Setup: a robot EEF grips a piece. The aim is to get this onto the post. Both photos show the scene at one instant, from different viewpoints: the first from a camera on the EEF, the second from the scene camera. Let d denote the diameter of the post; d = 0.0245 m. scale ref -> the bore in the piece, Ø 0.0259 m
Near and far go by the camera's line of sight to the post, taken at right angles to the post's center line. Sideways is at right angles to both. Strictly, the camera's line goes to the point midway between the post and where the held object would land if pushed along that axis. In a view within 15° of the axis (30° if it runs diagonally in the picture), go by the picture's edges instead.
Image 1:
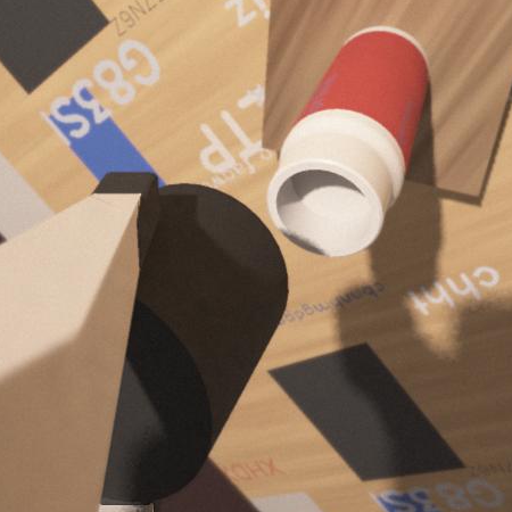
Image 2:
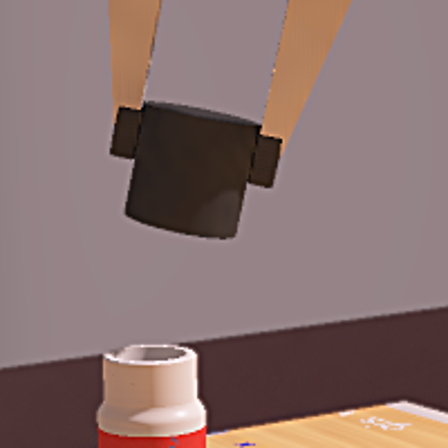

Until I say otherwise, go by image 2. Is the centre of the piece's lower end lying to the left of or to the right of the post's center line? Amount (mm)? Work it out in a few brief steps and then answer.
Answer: Leading end at [179, 224], post at [148, 353]
Gap along the axis ≈ 32.6 mm
Pushed straight on, it lands at [183, 344]
Its miss has a component of 35.1 px to the right
Scale that way ≈ 3.76 px/mm
Offset = 35.1 / 3.76 = 9.3 mm
=> Right, 9.3 mm
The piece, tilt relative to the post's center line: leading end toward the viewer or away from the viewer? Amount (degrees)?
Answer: Away, 2 degrees
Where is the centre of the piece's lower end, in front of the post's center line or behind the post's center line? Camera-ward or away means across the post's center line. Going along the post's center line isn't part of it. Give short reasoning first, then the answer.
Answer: Image 2: leading end at [179, 224], post at [148, 353]
Image 1: leading end at [198, 272], post at [322, 211]
Let g be the gap along the axis, d the offset away from image 2's camera, and s the offset to the right in image 2
s ≈ 9.3 mm
In image 2 it looks 34.2 mm out along the axis: 0.98 g + 0.2 d = 34.2
In image 1 it looks -14.6 mm across the axis (right is positive): -0.92 d - 0.4 s = -14.6
Solving: g = 32.5 mm, d = 11.8 mm
=> Behind
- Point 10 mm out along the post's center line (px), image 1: [310, 240]
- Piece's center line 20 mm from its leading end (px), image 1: [136, 340]
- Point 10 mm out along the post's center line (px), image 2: [147, 316]
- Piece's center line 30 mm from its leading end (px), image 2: [201, 115]
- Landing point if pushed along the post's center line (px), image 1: [262, 169]
